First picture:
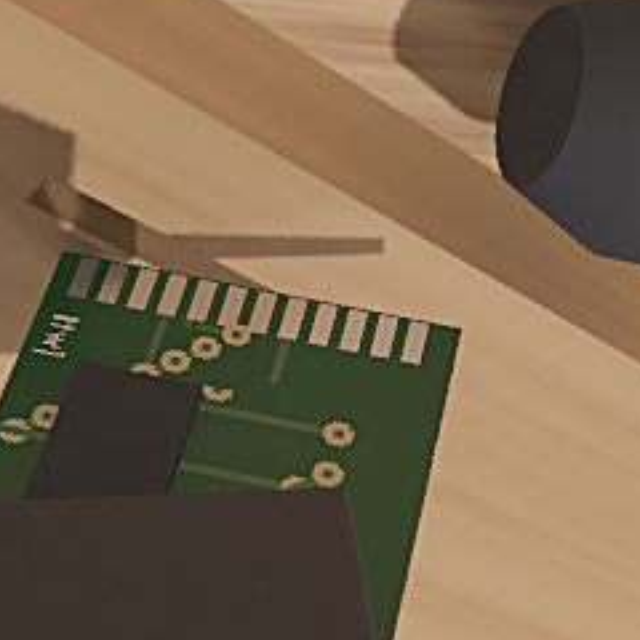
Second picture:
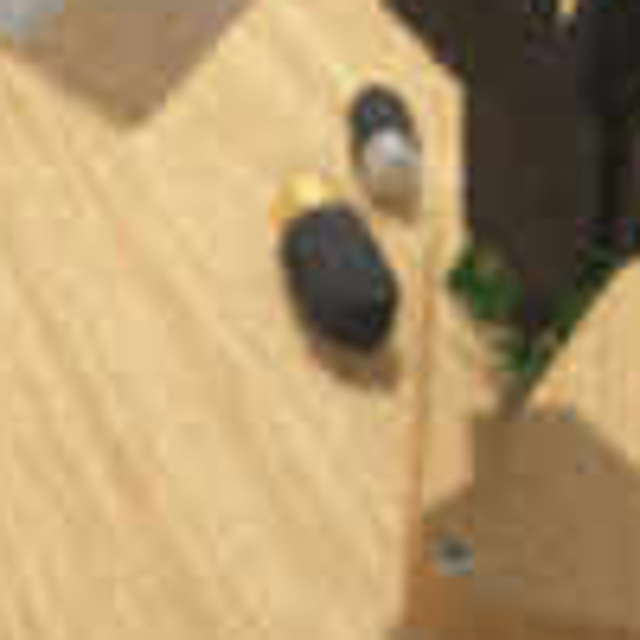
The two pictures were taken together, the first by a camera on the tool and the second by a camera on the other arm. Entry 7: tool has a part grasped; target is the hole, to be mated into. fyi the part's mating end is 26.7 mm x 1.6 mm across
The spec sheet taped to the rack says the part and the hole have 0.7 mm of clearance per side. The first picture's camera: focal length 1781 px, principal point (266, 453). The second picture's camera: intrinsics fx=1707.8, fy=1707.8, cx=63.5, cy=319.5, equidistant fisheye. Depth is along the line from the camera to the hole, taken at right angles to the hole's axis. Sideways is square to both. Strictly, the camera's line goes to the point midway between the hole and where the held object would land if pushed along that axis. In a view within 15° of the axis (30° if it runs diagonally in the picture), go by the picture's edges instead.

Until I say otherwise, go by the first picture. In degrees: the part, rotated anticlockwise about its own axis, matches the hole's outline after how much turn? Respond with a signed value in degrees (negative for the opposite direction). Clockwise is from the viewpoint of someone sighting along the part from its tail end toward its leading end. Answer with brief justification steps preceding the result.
Across its leading end, its midline runs from (64, 257) to (461, 334)
Matched to the hole, that would run from (103, 171) to (403, 409)
So it's rolled about 39° anticlockwise
Answer: -39

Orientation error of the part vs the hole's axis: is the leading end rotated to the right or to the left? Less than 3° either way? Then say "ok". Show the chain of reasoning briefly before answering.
Leading end at (260, 295)
10 mm back along its center line: (223, 408)
If it were straight, that would be at (270, 418)
The difference has a component of 45.6 px to the left
At about 16.06 px/mm, that's 45.6 / 16.06 = 2.8 mm
Its tail end leans asin(2.8 / 10) = 16° that way, so its leading end points to the right
Answer: Right

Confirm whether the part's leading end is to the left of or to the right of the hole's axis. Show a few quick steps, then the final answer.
Leading end at (260, 295), hole at (208, 279)
Gap along the axis ≈ 4.0 mm
Pushed straight in, it lands at (256, 249)
Its miss has a component of 49.9 px to the right
Scale that way ≈ 14.81 px/mm
Offset = 49.9 / 14.81 = 3.4 mm
Answer: Right

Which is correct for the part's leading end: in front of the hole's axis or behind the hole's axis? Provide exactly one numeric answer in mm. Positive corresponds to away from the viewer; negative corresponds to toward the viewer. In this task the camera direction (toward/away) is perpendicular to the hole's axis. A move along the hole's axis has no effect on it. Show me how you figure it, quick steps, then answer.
The first picture: leading end at (260, 295), hole at (208, 279)
The second picture: leading end at (481, 344), hole at (498, 371)
Let g be the gap along the axis, d the offset away from the first picture's camera, and s the offset to the right in the first picture
s ≈ 3.4 mm
In the first picture it looks 1.2 mm out along the axis: 0.76 g + 0.65 d - 0.01 s = 1.2
In the second picture it looks -4.3 mm across the axis (right is positive): 0.6 d - 0.8 s = -4.3
Solving: g = 3.9 mm, d = -2.6 mm
Answer: -2.6

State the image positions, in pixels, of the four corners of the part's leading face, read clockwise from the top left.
(63, 248), (462, 326), (459, 342), (65, 265)

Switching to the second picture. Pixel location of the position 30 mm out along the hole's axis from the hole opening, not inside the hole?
(551, 222)

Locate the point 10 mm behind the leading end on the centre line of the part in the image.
(505, 307)

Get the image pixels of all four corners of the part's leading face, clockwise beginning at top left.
(439, 284), (447, 283), (524, 405), (516, 407)

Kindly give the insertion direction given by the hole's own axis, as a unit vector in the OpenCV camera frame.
[-0.16, 0.82, 0.55]

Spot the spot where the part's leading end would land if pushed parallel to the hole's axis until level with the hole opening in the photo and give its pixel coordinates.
(474, 362)

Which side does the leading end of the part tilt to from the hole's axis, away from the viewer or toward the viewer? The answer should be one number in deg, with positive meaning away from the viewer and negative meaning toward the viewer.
+14

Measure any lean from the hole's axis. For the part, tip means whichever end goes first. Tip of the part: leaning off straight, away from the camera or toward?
Away
